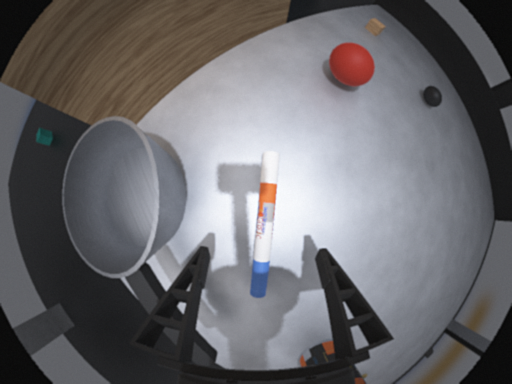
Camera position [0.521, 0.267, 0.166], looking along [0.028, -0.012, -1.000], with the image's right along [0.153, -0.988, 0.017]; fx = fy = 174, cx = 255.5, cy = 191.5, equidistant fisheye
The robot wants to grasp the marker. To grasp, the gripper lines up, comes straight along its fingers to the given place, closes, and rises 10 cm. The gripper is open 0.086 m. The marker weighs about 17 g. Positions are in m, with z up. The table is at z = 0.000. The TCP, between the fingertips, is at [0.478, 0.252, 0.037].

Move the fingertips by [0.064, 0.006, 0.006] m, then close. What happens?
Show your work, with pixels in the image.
Open fingertips: [211, 169] and [325, 173]
Their height above the table: 0.042 m
Way in: clear.
Between the pads: nothing. They close 0.027 m short of it.
Answer: The fingers miss it, and close on air.

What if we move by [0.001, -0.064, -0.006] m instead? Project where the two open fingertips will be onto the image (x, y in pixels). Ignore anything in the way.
[287, 260] and [371, 252]

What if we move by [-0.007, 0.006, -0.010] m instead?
[205, 254] and [304, 256]

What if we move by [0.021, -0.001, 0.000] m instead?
[213, 226] and [322, 228]
